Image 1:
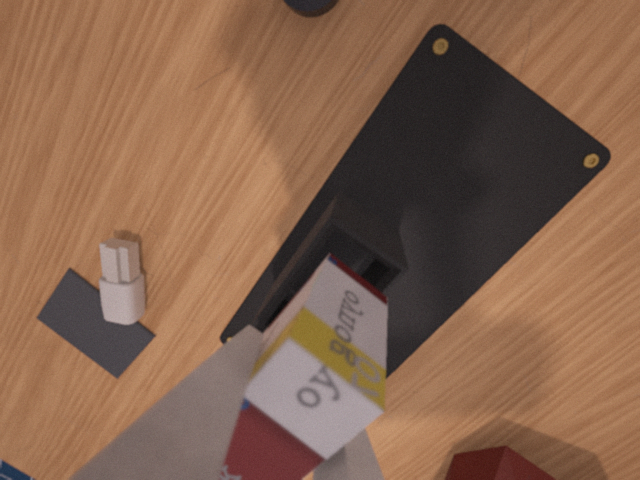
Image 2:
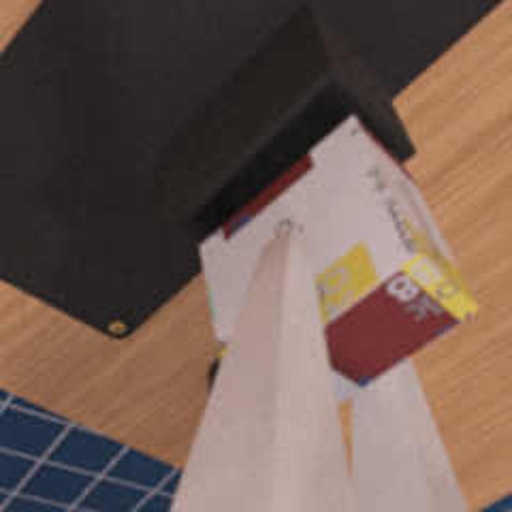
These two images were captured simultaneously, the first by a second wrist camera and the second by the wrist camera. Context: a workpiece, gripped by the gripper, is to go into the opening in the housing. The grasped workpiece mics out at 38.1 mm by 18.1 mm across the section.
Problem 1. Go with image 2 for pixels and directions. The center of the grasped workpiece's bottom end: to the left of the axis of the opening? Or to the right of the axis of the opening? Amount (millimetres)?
2 mm right
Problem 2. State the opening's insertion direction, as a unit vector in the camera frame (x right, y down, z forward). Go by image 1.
[0.14, -0.34, 0.93]
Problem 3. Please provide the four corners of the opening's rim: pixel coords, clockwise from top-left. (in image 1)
x=333, y=232, x=391, y=271, x=313, y=360, x=262, y=328
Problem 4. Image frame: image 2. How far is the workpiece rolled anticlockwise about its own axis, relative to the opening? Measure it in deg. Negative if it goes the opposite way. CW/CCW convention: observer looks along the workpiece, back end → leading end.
-2
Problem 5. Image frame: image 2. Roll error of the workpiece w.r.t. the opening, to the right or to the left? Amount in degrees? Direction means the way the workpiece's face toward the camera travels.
2° right
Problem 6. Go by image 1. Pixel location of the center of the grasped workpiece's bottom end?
x=314, y=324
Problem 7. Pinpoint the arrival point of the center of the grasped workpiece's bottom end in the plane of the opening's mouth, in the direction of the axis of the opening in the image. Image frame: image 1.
x=319, y=306
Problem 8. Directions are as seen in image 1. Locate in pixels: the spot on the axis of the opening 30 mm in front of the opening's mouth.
x=304, y=376
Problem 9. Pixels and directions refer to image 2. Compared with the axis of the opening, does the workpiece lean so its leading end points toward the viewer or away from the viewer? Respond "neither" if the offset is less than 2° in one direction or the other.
Toward
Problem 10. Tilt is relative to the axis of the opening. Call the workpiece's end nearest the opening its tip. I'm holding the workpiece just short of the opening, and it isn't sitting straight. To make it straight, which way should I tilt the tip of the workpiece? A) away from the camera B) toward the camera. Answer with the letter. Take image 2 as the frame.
A
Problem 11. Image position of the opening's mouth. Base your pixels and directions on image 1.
x=322, y=301
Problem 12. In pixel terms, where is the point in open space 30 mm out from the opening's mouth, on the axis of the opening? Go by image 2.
x=315, y=288
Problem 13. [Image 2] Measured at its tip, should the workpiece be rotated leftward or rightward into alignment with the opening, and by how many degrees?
Rightward, 3°
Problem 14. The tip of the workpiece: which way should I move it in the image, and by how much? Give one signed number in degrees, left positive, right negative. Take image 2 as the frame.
-3°
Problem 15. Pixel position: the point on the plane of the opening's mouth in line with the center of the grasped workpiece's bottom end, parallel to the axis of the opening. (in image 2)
x=297, y=183
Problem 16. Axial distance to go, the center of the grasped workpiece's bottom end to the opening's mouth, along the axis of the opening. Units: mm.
9 mm
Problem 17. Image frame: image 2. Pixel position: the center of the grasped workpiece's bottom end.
x=304, y=209
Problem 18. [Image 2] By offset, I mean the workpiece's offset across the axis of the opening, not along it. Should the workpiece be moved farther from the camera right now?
Yes
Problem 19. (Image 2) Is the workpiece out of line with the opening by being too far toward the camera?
Yes
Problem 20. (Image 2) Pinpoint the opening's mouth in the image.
x=290, y=190
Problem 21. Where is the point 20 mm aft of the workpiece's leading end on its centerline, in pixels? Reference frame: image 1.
x=294, y=374
